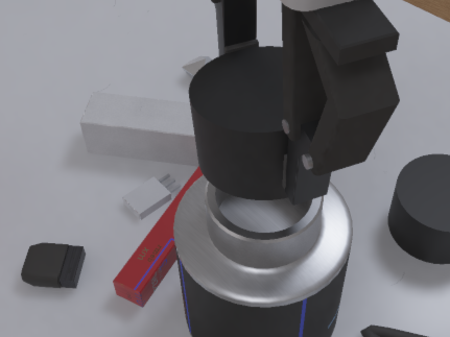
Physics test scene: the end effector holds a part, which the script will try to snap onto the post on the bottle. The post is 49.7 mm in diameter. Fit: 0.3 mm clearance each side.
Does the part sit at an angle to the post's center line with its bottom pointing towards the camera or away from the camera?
Towards

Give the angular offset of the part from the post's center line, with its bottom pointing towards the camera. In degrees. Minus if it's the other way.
9

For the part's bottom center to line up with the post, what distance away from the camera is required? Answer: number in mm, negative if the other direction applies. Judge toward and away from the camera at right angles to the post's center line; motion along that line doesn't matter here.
2

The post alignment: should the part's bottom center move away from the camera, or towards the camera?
Away

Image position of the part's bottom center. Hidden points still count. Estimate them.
(267, 153)

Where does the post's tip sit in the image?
(264, 192)

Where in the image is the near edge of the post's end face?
(262, 239)

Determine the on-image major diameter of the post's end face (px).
114 px

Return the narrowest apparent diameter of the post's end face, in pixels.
90 px

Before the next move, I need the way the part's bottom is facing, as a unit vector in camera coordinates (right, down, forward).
[0.04, 0.74, 0.67]

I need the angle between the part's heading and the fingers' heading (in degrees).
10°

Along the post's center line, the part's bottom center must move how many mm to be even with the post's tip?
27 mm

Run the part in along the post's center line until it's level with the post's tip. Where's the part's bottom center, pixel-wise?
(266, 196)

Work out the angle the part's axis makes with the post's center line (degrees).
10°
